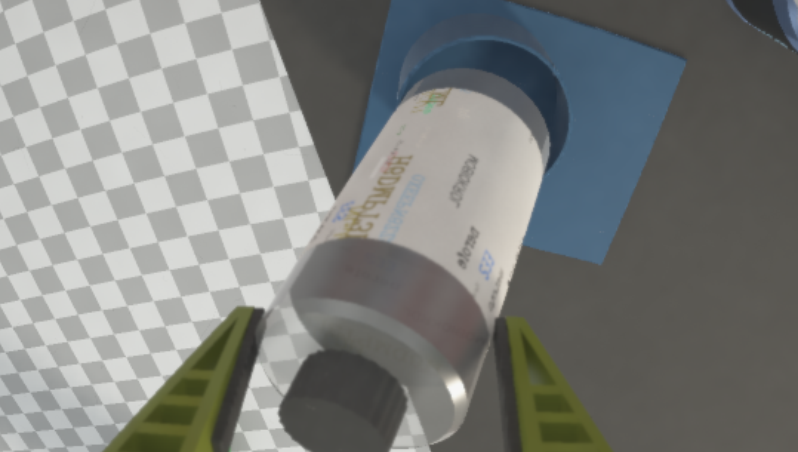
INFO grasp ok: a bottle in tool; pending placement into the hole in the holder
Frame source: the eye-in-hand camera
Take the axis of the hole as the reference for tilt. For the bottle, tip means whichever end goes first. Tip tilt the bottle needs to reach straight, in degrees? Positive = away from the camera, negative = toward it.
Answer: +8°
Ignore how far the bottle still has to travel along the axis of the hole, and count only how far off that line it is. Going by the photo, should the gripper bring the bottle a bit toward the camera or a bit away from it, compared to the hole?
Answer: A bit away from the camera, 1.4 mm.
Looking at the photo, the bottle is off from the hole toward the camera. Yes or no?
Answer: Yes
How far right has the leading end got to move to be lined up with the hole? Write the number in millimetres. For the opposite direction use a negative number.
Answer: 3.9
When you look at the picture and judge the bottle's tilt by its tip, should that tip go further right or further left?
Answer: The tip should go further left.
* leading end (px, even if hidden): [473, 134]
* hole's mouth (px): [484, 122]
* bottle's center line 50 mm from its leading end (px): [424, 238]
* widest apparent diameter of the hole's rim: 170 px
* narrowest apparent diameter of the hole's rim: 157 px
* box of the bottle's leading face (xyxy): [406, 71, 543, 192]
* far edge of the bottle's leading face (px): [486, 192]
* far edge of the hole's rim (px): [496, 197]
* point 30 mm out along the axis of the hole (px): [491, 159]
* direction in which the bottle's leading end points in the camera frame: [0.32, -0.73, 0.60]
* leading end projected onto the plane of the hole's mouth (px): [471, 120]
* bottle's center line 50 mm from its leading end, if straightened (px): [484, 210]
